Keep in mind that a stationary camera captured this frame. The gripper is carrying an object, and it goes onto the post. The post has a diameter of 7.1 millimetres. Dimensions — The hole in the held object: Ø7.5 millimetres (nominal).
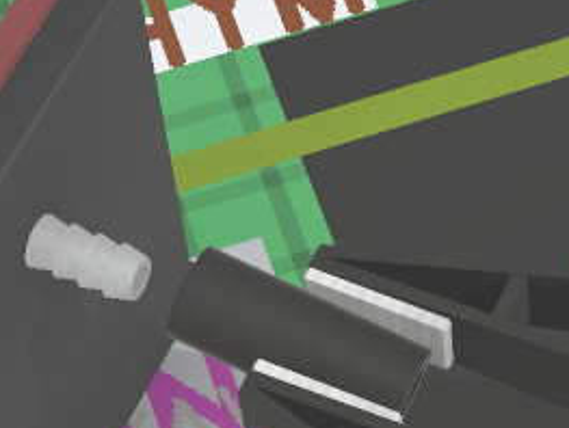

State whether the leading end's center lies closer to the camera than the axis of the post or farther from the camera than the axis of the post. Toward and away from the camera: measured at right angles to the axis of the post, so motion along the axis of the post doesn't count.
Closer
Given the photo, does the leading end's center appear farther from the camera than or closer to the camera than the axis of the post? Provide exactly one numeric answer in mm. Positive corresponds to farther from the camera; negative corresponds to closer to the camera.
-7.8
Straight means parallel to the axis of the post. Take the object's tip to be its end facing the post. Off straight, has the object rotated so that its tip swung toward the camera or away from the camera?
Toward the camera
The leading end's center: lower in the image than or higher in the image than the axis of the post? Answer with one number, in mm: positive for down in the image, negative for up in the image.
-0.8
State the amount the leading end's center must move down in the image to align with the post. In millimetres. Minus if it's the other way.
0.8
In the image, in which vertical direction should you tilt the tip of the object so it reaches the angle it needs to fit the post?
Down
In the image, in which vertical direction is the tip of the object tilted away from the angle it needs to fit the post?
Up
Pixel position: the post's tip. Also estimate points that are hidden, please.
(140, 279)
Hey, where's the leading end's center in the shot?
(187, 290)
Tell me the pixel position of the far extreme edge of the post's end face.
(147, 281)
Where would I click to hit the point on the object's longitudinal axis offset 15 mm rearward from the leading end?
(301, 344)
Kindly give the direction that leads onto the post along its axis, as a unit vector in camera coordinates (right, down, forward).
[-0.89, -0.32, 0.33]
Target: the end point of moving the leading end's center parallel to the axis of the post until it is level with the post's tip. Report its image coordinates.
(122, 265)
